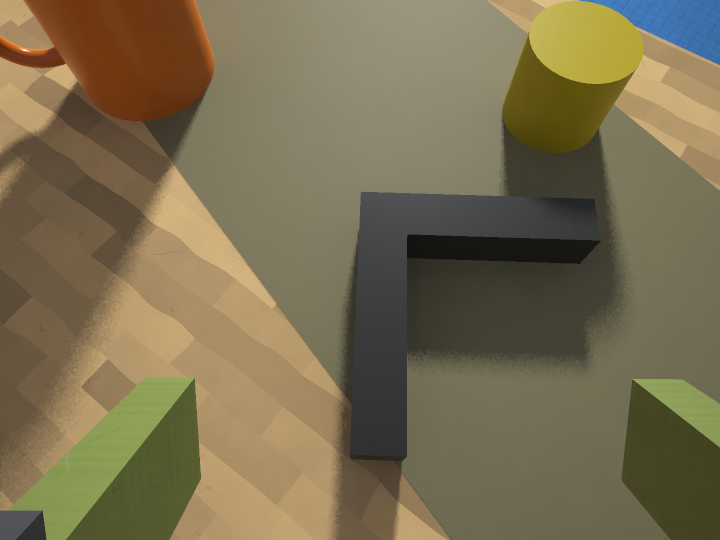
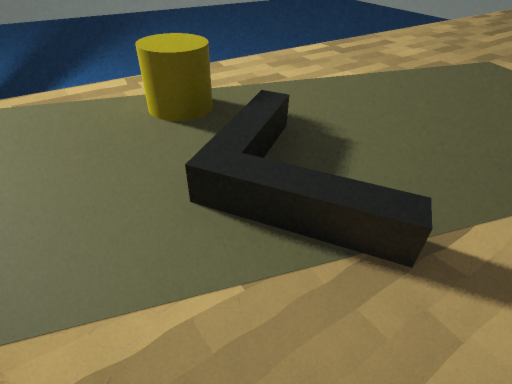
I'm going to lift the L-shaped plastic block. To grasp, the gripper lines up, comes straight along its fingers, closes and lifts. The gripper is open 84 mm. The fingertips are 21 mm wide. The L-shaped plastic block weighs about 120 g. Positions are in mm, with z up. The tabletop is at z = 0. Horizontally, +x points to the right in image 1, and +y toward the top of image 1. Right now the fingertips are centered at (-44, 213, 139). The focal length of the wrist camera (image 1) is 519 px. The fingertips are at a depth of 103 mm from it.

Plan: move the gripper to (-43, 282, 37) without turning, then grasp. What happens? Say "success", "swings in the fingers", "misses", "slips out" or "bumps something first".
misses

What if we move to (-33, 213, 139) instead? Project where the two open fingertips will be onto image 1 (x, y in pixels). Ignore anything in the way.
(256, 425) and (678, 426)
